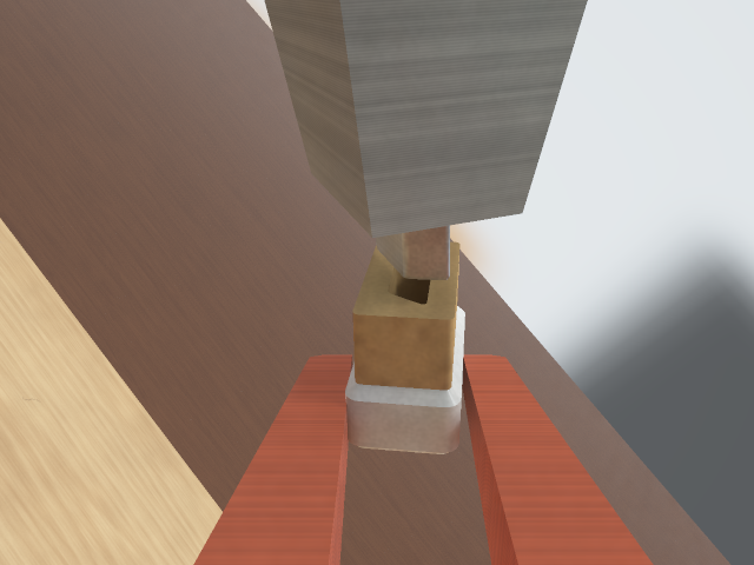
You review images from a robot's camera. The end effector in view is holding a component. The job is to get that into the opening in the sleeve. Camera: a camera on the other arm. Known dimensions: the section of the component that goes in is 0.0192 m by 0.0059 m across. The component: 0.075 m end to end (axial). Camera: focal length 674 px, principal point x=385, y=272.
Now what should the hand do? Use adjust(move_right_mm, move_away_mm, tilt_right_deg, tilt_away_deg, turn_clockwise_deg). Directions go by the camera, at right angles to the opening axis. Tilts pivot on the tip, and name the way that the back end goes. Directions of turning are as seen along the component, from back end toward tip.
adjust(0.7, 2.7, 2, -1, 27)
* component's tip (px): x=407, y=259
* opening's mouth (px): x=411, y=274
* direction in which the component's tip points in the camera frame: [0.04, 0.91, 0.41]
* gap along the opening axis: 3.8 mm
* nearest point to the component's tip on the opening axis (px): x=412, y=252
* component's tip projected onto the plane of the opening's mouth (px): x=407, y=281
